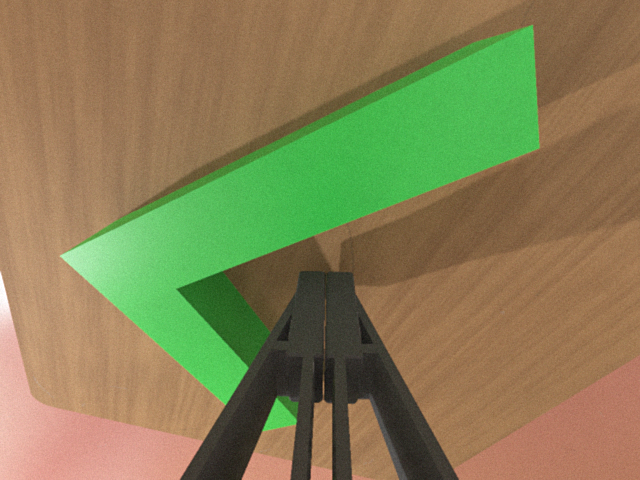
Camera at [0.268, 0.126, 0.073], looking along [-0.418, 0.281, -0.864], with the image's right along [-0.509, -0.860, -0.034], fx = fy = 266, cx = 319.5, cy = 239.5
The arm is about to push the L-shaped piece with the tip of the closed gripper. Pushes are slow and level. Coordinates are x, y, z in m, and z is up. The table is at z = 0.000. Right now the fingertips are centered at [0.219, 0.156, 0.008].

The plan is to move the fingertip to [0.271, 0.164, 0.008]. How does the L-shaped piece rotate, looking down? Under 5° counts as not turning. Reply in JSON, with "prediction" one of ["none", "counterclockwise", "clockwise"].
{"prediction": "counterclockwise"}

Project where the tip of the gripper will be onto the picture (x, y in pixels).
[192, 162]
